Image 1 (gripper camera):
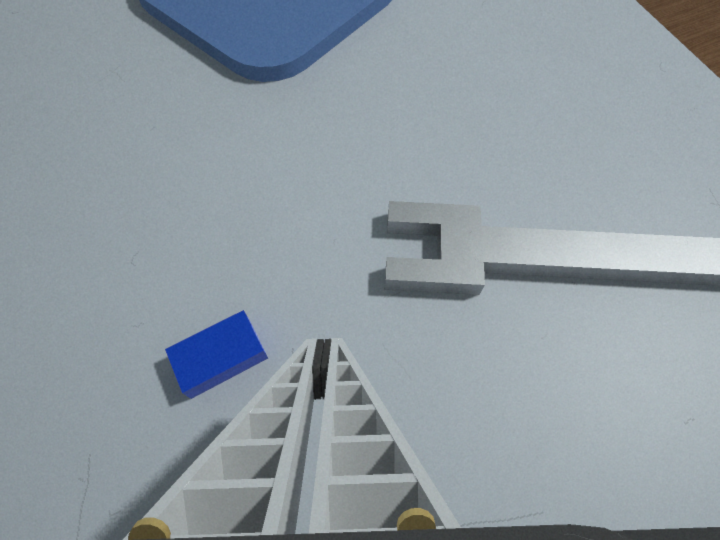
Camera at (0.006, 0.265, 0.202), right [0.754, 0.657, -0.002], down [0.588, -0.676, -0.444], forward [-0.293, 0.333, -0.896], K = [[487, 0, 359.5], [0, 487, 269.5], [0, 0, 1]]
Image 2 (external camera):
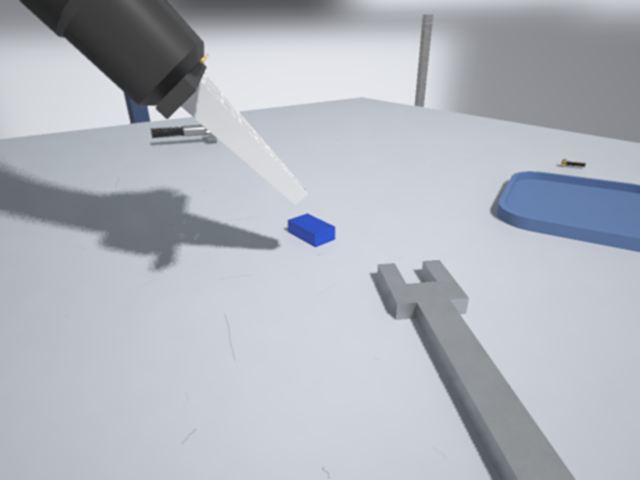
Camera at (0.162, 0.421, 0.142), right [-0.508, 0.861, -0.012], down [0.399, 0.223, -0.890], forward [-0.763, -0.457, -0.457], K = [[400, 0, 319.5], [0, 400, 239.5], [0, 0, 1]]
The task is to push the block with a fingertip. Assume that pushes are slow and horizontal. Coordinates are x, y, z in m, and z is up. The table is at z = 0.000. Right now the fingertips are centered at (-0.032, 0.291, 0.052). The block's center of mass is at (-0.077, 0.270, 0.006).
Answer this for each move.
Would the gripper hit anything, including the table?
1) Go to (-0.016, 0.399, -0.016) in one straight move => Yes.
